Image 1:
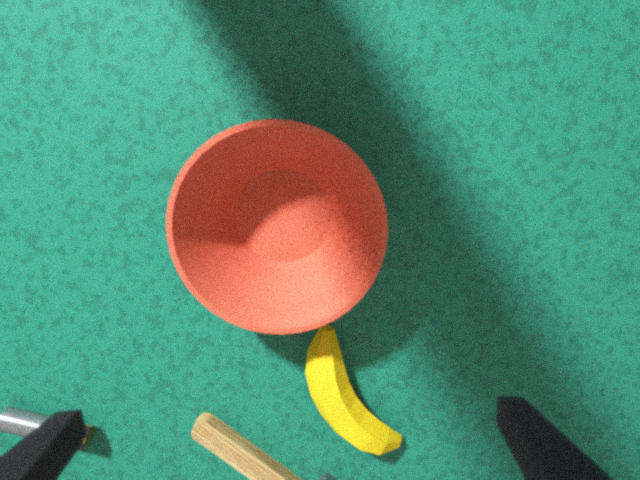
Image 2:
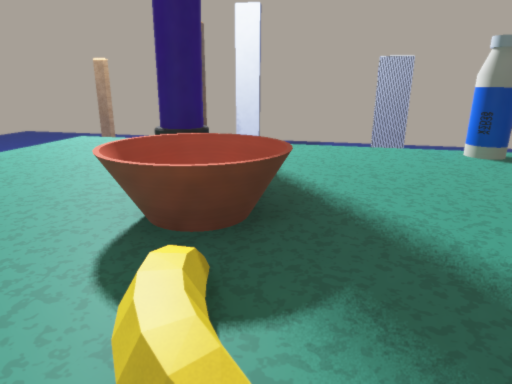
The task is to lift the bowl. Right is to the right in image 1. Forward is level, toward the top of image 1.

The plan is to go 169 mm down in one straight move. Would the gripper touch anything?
No
